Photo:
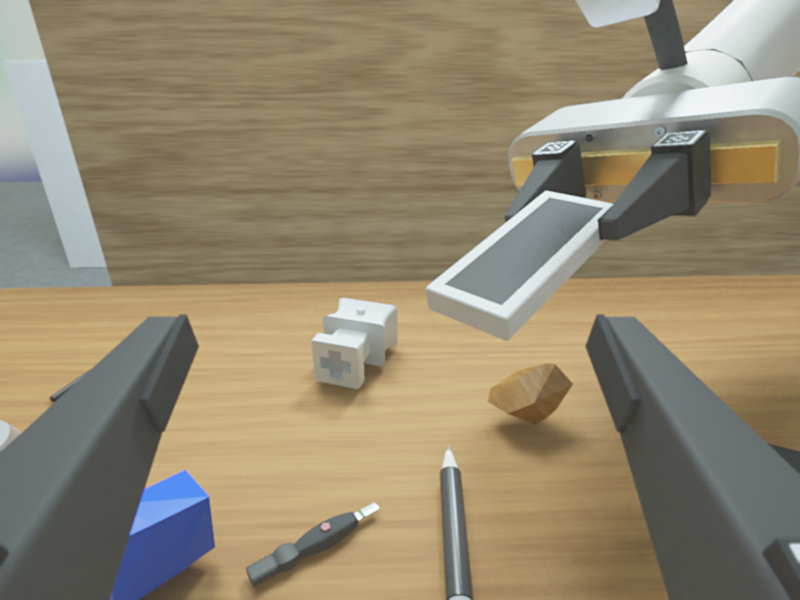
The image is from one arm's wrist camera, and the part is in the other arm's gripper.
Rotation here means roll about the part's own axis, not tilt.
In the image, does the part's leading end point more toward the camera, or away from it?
Toward
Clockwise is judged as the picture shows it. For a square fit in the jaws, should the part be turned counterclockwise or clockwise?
Counterclockwise
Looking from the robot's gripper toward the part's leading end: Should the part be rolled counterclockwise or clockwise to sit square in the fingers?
Clockwise
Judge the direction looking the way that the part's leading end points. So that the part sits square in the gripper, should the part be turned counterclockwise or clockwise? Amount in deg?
11.1° clockwise
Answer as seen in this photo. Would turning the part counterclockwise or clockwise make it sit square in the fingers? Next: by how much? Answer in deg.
11.1° counterclockwise
